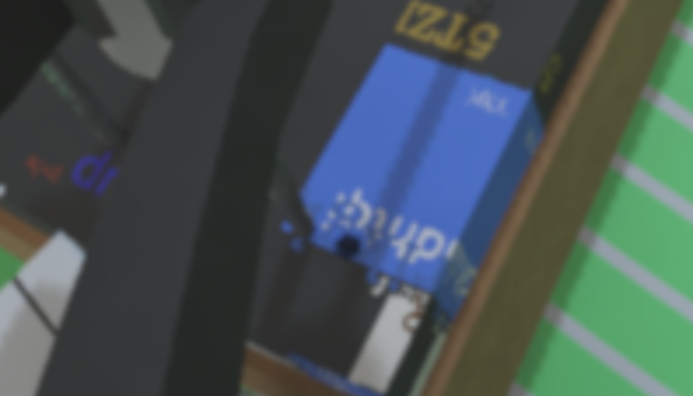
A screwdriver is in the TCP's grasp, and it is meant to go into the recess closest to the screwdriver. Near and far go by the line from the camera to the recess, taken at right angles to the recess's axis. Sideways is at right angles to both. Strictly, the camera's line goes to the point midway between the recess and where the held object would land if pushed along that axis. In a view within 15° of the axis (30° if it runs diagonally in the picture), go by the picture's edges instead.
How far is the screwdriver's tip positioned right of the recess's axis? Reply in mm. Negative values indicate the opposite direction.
-3.4
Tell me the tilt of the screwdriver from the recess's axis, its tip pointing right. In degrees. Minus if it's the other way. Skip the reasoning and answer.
-4
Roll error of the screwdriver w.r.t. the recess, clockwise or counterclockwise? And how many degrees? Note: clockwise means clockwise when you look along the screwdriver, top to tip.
Unclear from this view: somewhere between 14° clockwise and 21° counterclockwise. A closer look or another angle would help.
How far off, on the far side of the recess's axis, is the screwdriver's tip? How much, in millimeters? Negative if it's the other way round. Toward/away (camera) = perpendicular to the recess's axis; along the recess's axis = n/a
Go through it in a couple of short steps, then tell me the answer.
Tip at (305, 228), recess at (347, 246)
Gap along the axis ≈ 0.3 mm
Pushed straight in, it lands at (306, 229)
Its miss has a component of 38.9 px away from the camera
Scale that way ≈ 6.03 px/mm
Offset = 38.9 / 6.03 = 6.5 mm
So: 6.5
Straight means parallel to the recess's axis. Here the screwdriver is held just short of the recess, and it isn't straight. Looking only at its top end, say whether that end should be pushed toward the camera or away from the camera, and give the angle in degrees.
Away from the camera, 5°
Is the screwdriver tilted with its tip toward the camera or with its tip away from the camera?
It's tilted 5° with its tip away from the camera.
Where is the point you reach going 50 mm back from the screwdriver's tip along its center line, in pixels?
(207, 43)
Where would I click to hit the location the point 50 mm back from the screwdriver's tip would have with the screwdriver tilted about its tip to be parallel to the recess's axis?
(164, 35)
